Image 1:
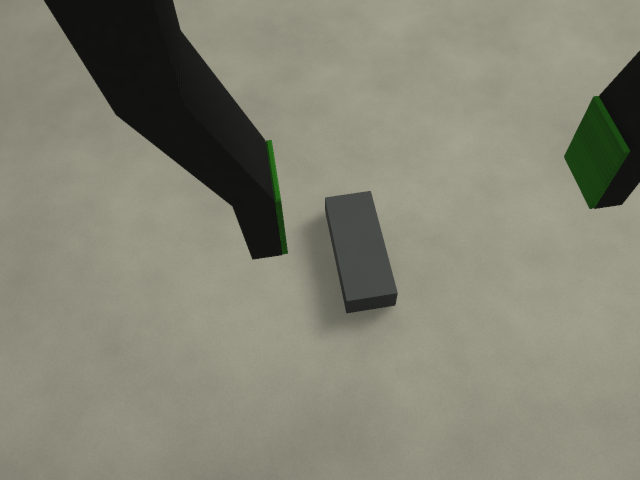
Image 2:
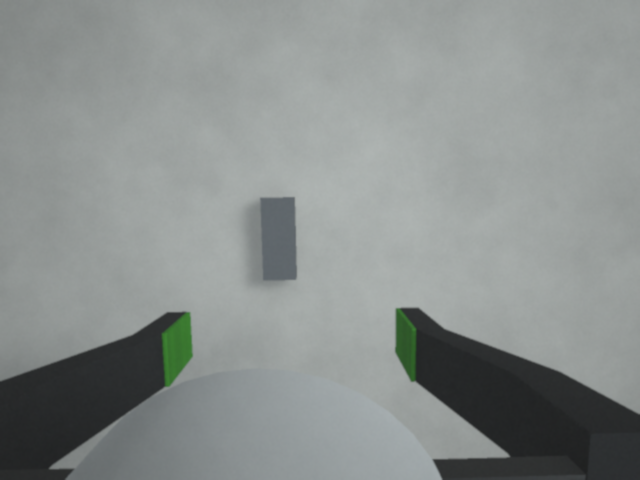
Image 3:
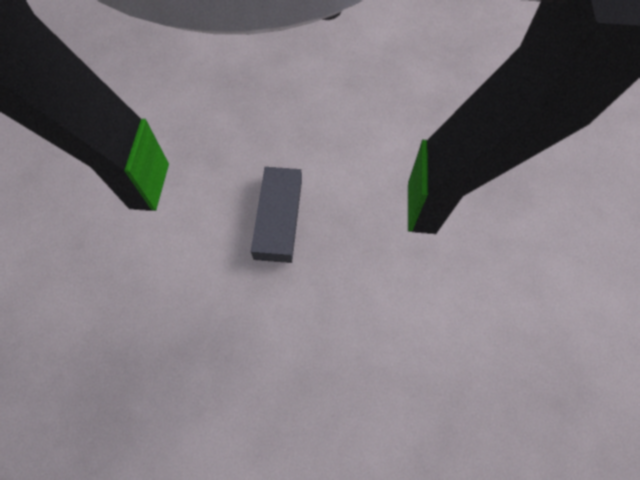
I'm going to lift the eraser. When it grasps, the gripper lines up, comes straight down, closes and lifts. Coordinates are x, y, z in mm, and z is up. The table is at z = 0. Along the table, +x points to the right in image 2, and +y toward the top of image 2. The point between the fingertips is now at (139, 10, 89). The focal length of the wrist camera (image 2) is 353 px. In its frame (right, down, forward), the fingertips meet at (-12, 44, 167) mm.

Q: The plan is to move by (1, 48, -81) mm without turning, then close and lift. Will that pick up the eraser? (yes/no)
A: yes

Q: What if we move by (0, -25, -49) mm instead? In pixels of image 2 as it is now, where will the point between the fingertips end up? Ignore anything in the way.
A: (298, 342)

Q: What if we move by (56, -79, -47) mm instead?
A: (387, 425)
